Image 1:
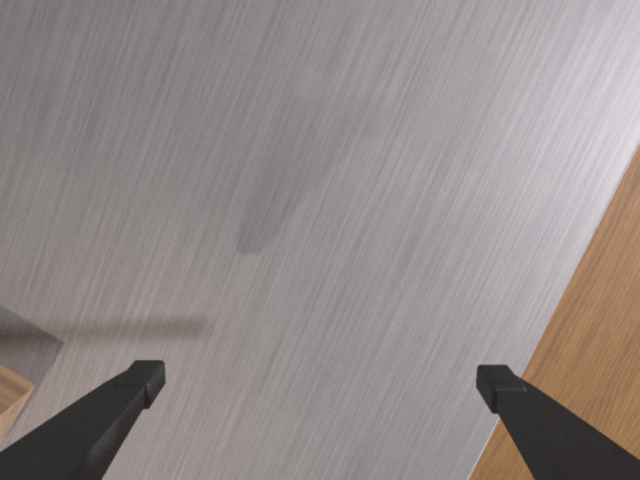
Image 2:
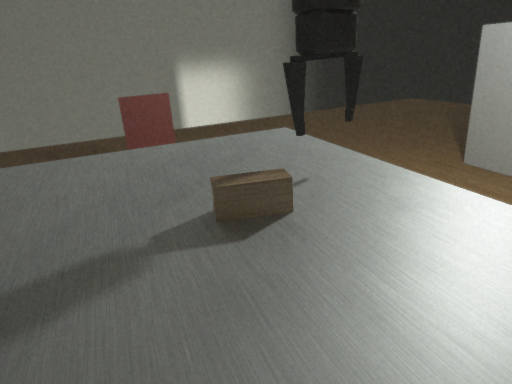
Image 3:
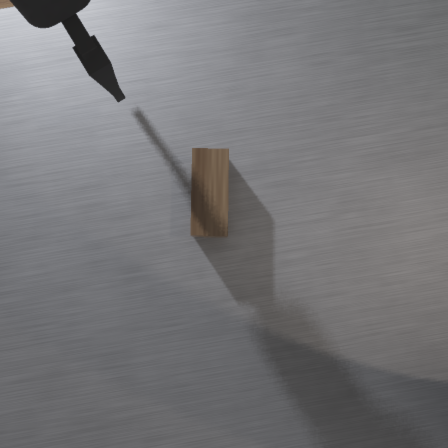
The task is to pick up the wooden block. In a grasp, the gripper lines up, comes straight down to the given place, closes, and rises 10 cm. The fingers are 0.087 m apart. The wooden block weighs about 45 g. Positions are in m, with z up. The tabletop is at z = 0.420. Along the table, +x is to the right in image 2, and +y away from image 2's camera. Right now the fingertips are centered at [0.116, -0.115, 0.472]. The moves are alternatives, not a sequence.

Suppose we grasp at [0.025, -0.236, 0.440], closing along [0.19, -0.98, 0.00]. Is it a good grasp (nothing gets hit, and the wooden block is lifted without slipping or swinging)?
Yes

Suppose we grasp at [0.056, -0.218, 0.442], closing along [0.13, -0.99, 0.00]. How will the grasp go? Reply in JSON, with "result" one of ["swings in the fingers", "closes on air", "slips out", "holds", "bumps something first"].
{"result": "holds"}

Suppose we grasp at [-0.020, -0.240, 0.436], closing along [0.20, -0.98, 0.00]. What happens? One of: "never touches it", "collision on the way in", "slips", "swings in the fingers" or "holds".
never touches it

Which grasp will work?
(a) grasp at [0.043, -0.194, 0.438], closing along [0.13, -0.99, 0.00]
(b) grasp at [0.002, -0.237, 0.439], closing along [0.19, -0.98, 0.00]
(b)

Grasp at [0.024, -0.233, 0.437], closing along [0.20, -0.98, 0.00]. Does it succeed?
Yes

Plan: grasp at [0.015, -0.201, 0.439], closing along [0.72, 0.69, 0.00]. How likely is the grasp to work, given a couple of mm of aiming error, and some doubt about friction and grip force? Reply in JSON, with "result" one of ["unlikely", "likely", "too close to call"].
{"result": "unlikely"}

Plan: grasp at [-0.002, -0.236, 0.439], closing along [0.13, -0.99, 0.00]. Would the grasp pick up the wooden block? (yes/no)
yes

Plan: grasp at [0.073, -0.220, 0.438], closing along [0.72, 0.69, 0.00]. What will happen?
A finger catches its edge, and pushes it aside.

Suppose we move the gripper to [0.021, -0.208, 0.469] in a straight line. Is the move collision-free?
Yes

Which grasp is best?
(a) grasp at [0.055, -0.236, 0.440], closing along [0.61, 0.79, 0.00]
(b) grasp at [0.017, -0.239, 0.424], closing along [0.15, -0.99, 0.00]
(b)

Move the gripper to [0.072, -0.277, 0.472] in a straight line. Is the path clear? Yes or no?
Yes
